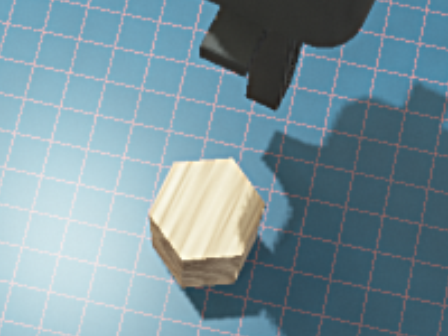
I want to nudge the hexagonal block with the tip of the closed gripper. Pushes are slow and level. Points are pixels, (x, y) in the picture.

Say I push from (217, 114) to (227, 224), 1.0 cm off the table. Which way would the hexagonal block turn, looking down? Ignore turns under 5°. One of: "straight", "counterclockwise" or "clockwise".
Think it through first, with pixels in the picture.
In the picture, it goes mostly down.
The center of mass is at (205, 226). Projected to the push's height, it's at (204, 234).
The push's line passes right of the center of mass.
Pushing down, right of the center of mass, turns it clockwise.
Answer: clockwise
